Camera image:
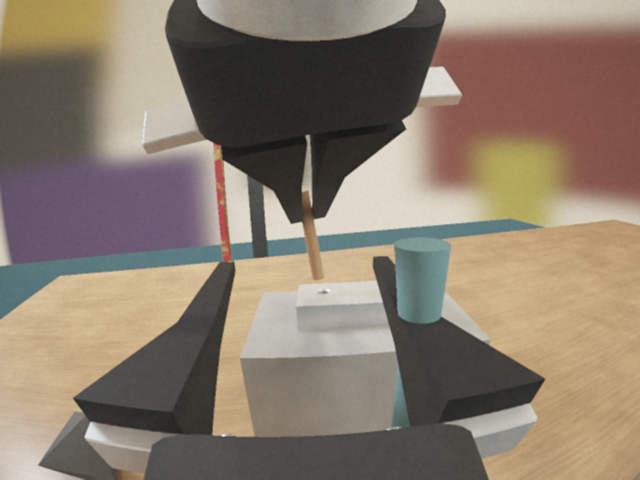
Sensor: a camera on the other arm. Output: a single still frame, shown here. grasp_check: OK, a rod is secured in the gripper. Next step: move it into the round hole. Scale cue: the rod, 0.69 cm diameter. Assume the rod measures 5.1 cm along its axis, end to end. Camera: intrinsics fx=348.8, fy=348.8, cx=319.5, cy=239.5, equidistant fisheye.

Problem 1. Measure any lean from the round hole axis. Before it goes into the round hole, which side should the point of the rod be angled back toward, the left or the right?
It should be angled back toward the left.
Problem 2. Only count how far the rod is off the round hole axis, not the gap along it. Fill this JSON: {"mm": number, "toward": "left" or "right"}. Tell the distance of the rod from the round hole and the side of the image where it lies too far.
{"mm": 2.5, "toward": "left"}
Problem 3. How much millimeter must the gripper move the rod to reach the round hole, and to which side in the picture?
2.5 mm to the right
